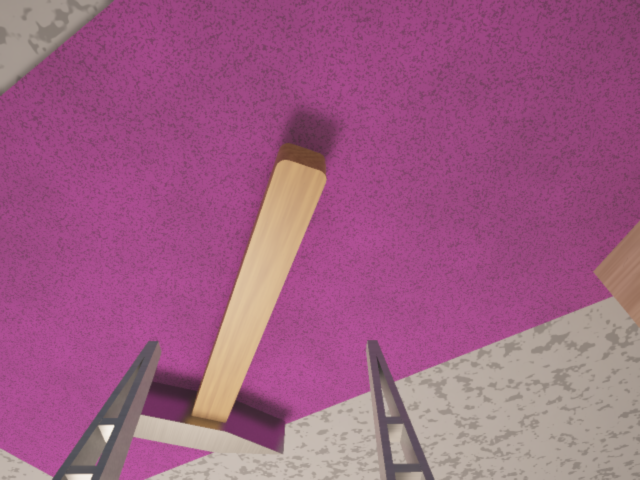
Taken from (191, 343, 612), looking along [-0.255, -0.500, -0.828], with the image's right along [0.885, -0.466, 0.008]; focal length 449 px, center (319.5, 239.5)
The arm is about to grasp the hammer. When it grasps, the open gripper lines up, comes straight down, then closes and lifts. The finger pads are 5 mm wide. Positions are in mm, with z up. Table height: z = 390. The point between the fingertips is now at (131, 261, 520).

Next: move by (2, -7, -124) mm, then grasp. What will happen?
It swings in the fingers, since they grip too far from its center of mass.
